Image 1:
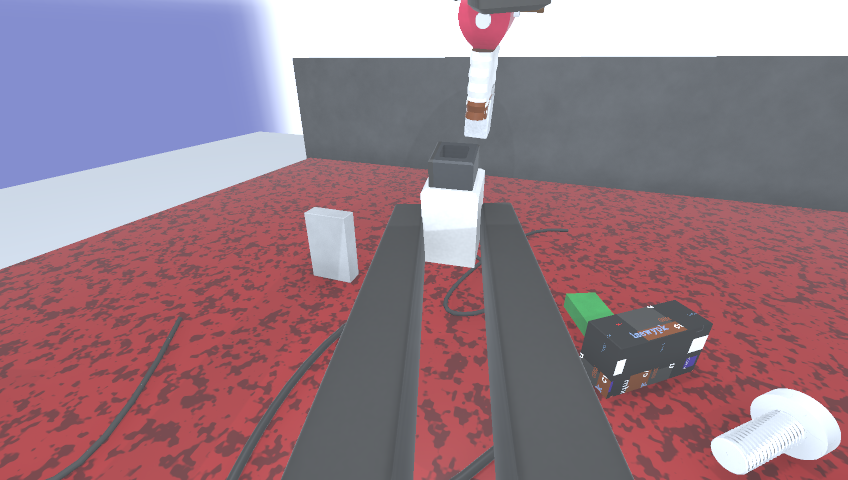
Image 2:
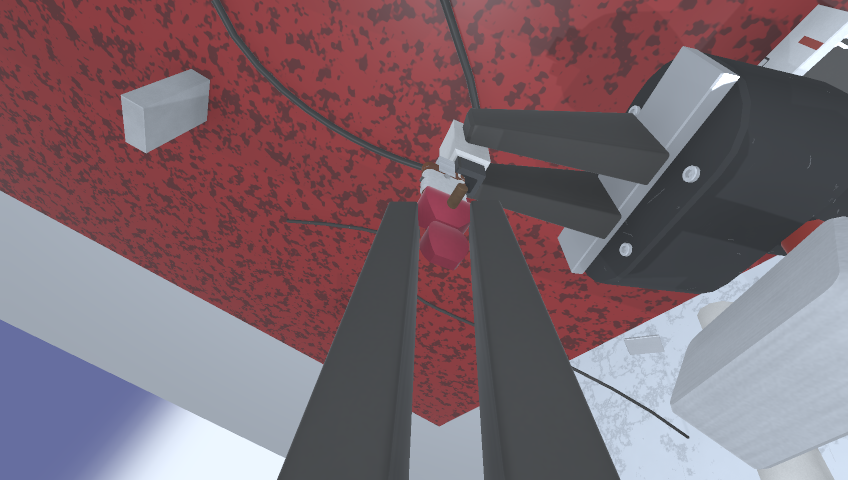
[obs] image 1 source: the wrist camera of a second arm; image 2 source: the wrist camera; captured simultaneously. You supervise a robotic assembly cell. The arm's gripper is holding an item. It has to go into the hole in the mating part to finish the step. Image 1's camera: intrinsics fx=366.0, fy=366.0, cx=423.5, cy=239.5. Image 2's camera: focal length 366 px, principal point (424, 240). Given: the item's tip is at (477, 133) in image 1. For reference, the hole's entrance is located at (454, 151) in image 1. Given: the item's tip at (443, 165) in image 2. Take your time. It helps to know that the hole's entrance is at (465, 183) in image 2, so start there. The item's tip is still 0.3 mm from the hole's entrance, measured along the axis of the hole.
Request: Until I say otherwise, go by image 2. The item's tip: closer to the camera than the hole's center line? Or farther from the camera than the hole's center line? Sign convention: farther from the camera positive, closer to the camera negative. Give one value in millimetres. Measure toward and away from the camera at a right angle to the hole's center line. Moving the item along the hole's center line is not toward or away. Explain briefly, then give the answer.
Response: Image 2: leading end at (443, 165), hole at (465, 183)
Image 1: leading end at (477, 133), hole at (454, 151)
Let g be the gap along the axis, d the offset away from image 2's camera, and s the offset to the right in image 2
s ≈ -6.3 mm
In image 2 it looks -6.0 mm out along the axis: 0.58 g + 0.81 d + 0.04 s = -6.0
In image 1 it looks 3.9 mm out along the axis: 0.9 g - 0.13 d - 0.42 s = 3.9
Solving: g = 0.3 mm, d = -7.3 mm
=> -7.3
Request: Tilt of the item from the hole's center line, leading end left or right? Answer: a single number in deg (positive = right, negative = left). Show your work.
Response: Leading end at (443, 165)
30 mm back along its center line: (444, 230)
If it were straight, that would be at (443, 235)
The difference has a component of 0.5 px right
At about 4.28 px/mm, that's 0.5 / 4.28 = 0.1 mm
Its rear end leans asin(0.1 / 30) = 0° that way
=> 0
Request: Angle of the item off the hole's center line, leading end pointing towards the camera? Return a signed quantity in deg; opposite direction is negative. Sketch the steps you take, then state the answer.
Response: Leading end at (443, 165)
30 mm back along its center line: (444, 230)
If it were straight, that would be at (443, 235)
The difference has a component of 5.0 px closer to the camera
At about 3.14 px/mm, that's 5.0 / 3.14 = 1.6 mm
Its rear end leans asin(1.6 / 30) = 3° that way, so its leading end points farther from the camera
=> -3
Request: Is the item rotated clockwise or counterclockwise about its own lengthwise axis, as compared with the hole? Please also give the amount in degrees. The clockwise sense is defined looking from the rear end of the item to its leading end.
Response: Clockwise, 3°
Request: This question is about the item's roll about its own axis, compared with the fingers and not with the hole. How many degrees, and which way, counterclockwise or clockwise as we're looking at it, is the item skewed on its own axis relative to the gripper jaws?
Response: 27 degrees clockwise
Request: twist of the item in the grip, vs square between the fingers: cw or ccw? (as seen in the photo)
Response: cw
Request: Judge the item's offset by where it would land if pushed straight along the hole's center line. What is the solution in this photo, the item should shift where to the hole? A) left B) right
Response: B
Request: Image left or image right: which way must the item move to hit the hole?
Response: Image right
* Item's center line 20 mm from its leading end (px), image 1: (487, 32)
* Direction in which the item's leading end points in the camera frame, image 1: [-0.01, 0.78, 0.63]
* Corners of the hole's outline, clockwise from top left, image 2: (461, 173), (478, 179), (469, 193), (452, 187)
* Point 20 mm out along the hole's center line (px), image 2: (469, 227)
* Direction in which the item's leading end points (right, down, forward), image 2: [0.04, -0.65, 0.76]
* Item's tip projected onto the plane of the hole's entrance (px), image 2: (443, 164)
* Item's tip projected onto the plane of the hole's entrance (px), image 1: (476, 134)
